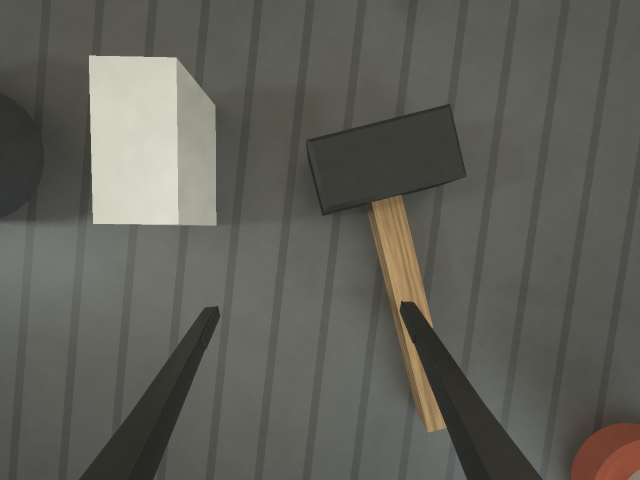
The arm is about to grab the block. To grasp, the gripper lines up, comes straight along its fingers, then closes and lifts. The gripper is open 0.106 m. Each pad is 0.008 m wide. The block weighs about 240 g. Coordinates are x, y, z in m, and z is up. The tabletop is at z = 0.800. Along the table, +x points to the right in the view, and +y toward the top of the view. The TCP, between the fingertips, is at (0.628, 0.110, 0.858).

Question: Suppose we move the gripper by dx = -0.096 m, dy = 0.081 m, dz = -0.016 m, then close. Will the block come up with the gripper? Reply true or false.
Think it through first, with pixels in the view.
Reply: Open fingertips: (70, 174) and (241, 171)
Their height above the table: 0.043 m
Way in: clear.
The fingers overlap it by 0.020 m from their tips.
Width at the pads: 0.047 m
Once gripped, the pads press on it head-on.
Weight: about 240 g
Center of mass: (163, 155)
The pads can hold that.
Answer: true

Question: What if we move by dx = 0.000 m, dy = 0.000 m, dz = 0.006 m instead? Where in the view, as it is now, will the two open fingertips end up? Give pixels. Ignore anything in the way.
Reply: (215, 314) and (403, 309)

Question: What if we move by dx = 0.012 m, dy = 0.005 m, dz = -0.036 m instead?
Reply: (254, 289) and (401, 285)

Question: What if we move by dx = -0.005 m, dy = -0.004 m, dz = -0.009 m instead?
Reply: (216, 313) and (387, 308)

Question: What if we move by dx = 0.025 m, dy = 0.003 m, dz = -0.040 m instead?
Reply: (272, 290) and (416, 286)
